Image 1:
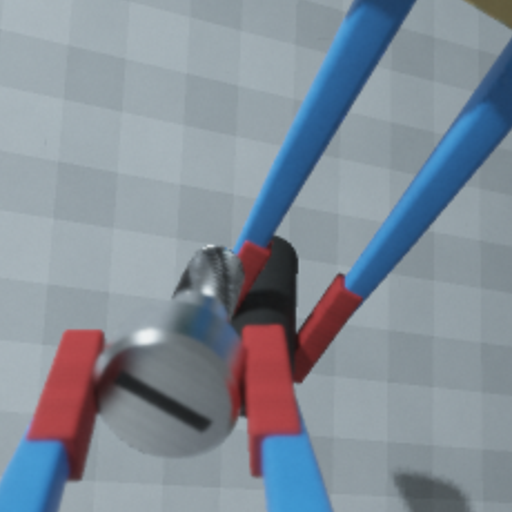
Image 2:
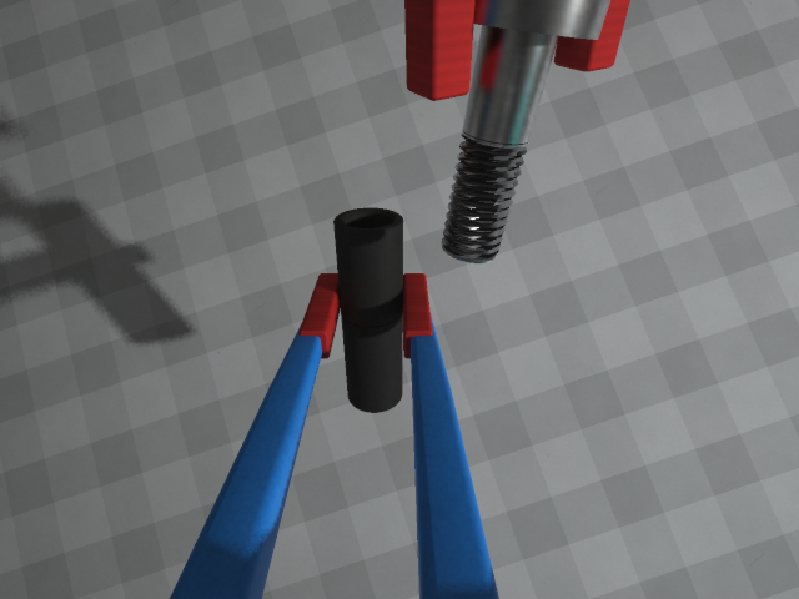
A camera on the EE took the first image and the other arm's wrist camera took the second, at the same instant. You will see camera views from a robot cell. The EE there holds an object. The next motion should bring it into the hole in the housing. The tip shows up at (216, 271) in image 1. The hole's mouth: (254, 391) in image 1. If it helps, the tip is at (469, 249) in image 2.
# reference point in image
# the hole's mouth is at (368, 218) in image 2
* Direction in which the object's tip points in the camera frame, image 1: [0.15, -0.51, 0.84]
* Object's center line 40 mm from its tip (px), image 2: (523, 15)
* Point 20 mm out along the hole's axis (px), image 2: (365, 137)
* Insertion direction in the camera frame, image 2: [0.00, 0.86, 0.51]
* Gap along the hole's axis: 2.5 mm
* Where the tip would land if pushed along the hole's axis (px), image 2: (468, 261)
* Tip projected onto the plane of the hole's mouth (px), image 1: (217, 264)
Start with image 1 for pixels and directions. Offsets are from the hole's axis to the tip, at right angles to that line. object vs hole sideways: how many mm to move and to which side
11.8 mm, right
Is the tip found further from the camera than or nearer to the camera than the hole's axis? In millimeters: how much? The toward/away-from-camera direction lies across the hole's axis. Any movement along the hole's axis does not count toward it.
Nearer, 32.2 mm
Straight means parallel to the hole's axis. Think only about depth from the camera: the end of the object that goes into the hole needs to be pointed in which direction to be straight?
Toward the camera
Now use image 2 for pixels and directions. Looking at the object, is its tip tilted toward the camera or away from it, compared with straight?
away
